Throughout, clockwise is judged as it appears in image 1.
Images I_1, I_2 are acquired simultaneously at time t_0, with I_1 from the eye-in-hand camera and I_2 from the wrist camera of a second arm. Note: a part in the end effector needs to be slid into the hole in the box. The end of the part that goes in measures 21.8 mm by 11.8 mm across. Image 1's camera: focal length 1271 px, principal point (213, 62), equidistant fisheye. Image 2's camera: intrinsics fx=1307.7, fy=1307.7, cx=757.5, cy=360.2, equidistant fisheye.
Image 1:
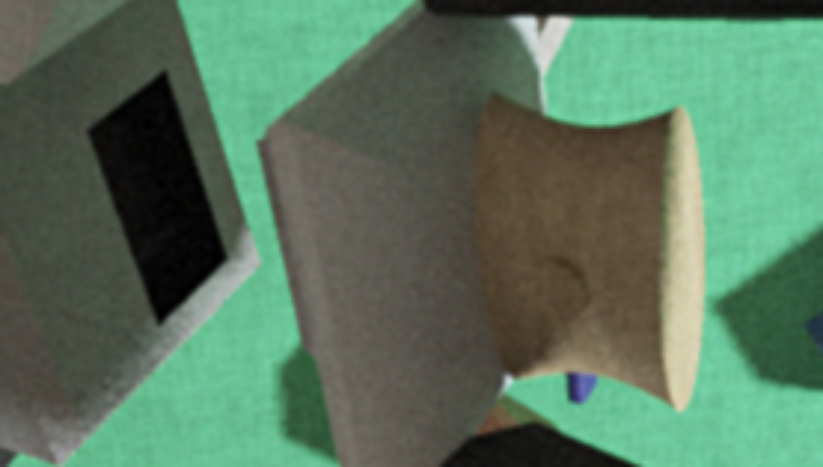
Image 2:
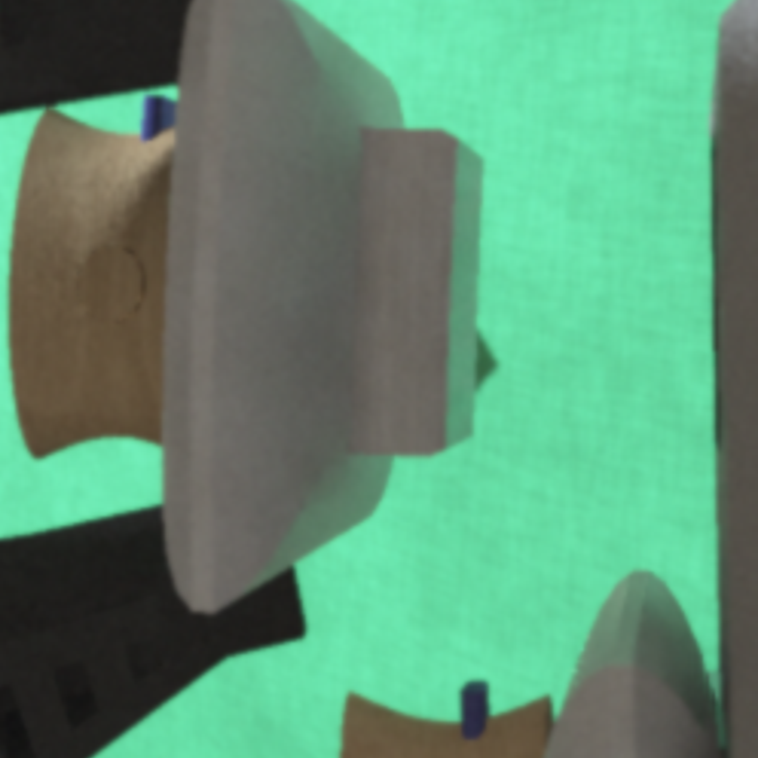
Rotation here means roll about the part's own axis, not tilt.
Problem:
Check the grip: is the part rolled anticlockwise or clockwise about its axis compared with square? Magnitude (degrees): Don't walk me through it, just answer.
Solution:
Anticlockwise, 22.0 degrees

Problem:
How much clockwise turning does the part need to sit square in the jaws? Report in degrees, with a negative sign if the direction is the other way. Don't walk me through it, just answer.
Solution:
22.0
